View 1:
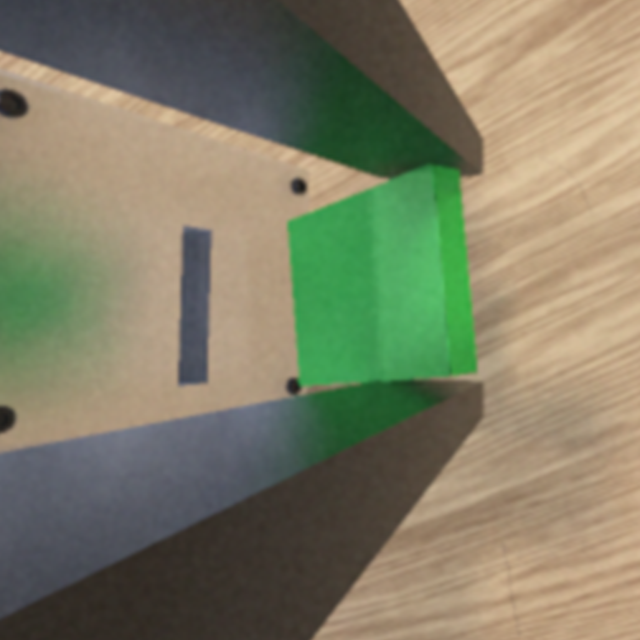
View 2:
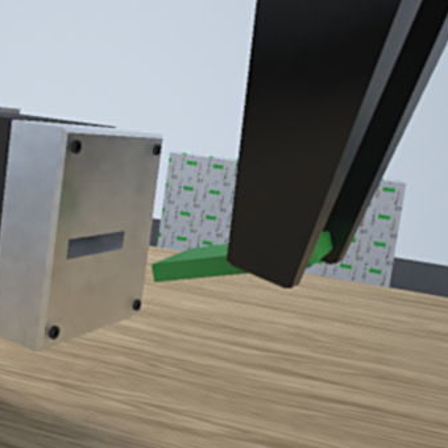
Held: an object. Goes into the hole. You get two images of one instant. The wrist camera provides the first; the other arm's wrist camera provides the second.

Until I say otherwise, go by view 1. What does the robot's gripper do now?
Tilt the object's rear end 6 degrees toward the bottom of the picture and 19 degrees away from the viewer, pivoting on its leading end. Twist it 2 degrees clockwise, as seen from its rear end. Then guide it straight in.
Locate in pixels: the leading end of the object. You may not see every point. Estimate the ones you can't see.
(306, 303)
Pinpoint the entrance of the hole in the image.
(195, 305)
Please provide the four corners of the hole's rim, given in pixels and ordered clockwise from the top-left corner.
(182, 224), (211, 229), (207, 383), (177, 386)
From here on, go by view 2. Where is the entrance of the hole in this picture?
(97, 244)
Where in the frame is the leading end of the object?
(173, 264)
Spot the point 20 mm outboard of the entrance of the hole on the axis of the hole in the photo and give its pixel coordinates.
(149, 259)
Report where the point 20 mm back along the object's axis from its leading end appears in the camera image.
(238, 256)
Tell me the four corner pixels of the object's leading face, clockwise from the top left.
(150, 264), (190, 248), (193, 264), (154, 282)
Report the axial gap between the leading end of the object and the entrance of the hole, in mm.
28.0
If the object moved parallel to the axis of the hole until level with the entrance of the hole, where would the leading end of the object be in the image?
(98, 243)
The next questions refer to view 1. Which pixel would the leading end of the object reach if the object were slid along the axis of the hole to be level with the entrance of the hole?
(193, 303)
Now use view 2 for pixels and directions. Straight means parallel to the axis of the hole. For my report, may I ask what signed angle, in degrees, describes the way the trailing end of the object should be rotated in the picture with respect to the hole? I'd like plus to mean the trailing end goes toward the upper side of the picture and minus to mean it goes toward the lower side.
-20°
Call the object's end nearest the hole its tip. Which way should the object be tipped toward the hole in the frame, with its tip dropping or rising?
rising
